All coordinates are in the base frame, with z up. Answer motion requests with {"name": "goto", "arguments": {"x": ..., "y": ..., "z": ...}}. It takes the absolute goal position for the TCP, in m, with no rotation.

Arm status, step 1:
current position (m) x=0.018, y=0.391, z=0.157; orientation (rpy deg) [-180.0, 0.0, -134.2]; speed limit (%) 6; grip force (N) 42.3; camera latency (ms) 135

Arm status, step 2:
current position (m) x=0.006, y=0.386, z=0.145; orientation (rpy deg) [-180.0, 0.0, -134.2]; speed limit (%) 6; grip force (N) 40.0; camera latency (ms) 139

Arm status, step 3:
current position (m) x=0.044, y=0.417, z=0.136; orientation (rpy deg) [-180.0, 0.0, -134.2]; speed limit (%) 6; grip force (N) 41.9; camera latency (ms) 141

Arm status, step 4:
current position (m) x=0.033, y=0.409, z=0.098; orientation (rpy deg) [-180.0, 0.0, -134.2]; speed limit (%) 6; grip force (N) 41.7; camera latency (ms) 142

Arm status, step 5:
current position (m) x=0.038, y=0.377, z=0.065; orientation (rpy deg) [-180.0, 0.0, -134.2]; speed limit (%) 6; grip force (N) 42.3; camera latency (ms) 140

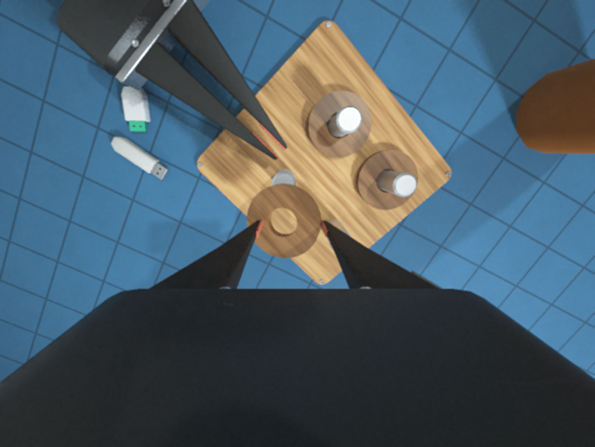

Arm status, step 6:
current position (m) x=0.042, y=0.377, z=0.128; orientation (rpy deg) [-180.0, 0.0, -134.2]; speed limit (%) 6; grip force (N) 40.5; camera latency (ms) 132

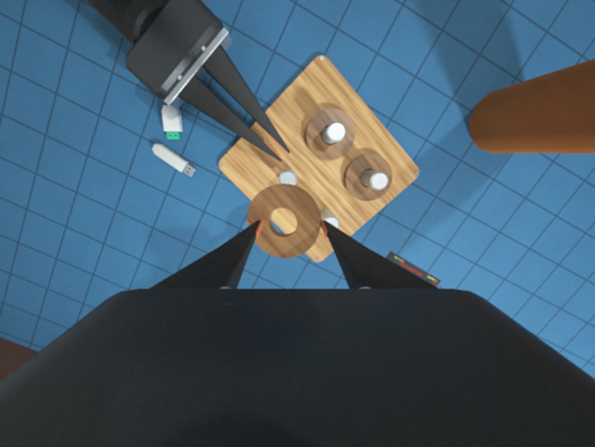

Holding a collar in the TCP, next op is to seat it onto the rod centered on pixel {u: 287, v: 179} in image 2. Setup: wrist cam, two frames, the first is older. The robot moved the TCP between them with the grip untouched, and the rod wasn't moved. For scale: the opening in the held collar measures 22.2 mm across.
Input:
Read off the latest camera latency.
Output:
132 ms
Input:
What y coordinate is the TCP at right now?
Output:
0.377 m
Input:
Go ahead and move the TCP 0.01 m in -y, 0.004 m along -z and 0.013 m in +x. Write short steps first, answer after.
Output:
Now at x=0.042, y=0.377, z=0.128
Move by x=0.013, y=-0.010, z=-0.004
x: 0.042 + 0.013 = 0.055
y: 0.377 - 0.010 = 0.367
z: 0.128 - 0.004 = 0.124
Answer: {"name": "goto", "arguments": {"x": 0.055, "y": 0.367, "z": 0.124}}
